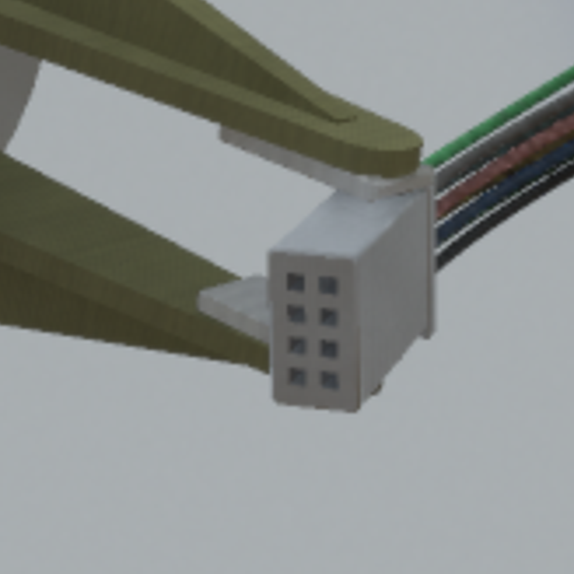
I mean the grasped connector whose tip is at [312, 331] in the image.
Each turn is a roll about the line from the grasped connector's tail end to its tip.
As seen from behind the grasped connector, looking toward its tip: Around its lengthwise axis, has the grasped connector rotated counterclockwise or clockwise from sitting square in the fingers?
Clockwise

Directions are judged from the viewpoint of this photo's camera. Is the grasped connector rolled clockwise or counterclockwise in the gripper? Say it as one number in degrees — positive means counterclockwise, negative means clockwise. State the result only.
9

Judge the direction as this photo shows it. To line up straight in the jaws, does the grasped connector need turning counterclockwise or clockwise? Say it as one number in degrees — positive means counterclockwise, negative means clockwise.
-9

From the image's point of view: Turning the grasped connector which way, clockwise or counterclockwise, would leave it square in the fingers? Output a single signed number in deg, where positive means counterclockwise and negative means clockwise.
-9
